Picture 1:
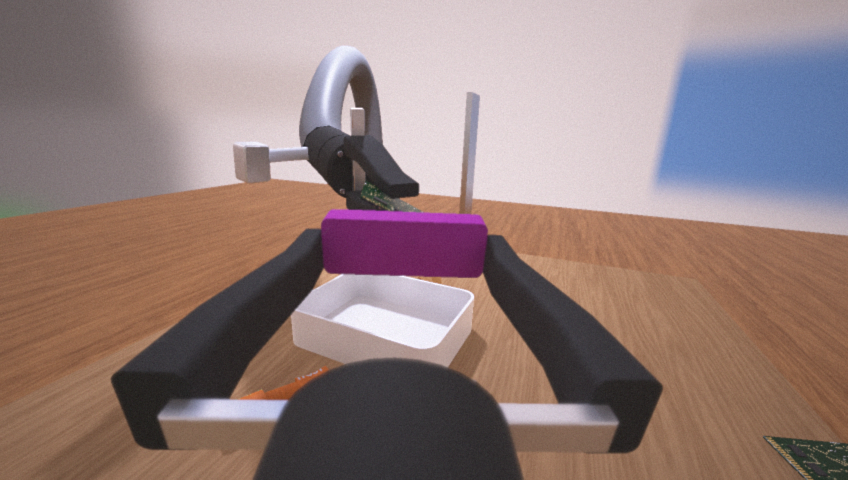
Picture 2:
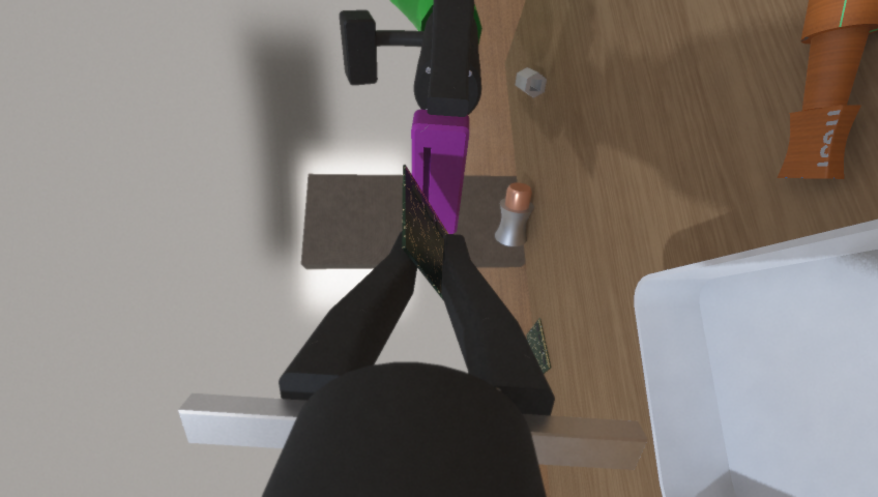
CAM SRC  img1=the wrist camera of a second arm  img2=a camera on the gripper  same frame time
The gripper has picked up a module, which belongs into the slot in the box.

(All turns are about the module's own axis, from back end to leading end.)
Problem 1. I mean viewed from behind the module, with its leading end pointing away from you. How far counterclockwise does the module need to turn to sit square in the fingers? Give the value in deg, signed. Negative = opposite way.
-28
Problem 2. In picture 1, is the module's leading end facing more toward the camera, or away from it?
toward
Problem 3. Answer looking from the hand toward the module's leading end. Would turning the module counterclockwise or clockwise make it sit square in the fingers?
clockwise
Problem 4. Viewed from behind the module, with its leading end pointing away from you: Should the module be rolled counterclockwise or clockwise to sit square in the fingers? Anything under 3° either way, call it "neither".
clockwise
